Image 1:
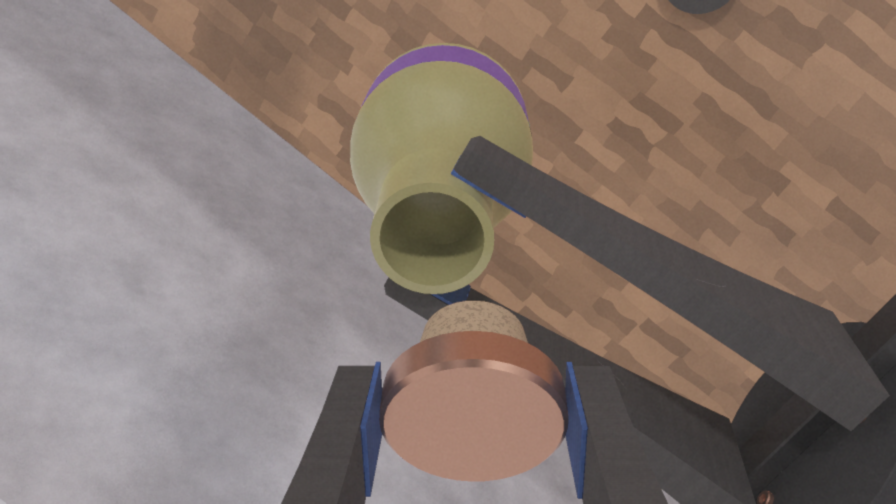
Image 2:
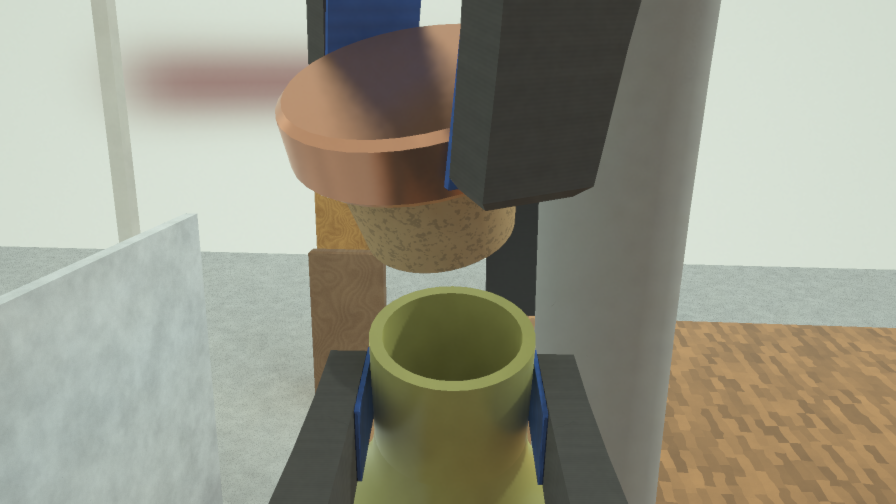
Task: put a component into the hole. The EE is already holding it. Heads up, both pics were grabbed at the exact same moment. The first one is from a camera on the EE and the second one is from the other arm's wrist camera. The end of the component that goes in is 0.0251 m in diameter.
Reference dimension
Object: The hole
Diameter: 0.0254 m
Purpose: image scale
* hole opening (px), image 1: (431, 240)
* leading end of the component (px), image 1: (473, 338)
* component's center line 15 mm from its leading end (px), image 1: (473, 393)
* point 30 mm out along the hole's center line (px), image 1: (424, 306)
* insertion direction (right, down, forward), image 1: [0.03, -0.47, 0.88]
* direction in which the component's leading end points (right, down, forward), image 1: [0.03, -0.62, 0.78]
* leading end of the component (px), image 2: (440, 226)
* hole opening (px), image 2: (452, 333)
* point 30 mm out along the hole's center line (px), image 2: (454, 184)
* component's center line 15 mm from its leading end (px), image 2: (422, 133)
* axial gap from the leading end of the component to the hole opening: 29.7 mm
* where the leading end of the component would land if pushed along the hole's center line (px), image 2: (439, 381)
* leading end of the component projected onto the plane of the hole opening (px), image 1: (473, 269)
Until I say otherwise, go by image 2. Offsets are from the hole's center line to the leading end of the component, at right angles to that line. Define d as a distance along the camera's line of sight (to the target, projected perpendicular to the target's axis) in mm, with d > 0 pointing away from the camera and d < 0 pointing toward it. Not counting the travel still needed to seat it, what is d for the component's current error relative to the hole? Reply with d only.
-12.7
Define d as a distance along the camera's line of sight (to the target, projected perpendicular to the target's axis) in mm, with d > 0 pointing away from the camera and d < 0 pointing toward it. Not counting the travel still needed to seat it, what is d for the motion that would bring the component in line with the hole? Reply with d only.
12.7
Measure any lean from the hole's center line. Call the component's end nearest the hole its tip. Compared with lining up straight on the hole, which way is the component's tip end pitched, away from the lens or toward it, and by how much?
Away from the lens, 5.0°
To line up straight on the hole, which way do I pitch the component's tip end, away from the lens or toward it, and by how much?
Toward the lens, 5.0°
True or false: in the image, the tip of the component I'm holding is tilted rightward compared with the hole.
True
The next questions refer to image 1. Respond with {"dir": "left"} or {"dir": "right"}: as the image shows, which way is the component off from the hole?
{"dir": "right"}
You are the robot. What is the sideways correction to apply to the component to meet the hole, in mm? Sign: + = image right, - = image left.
-10.5 mm
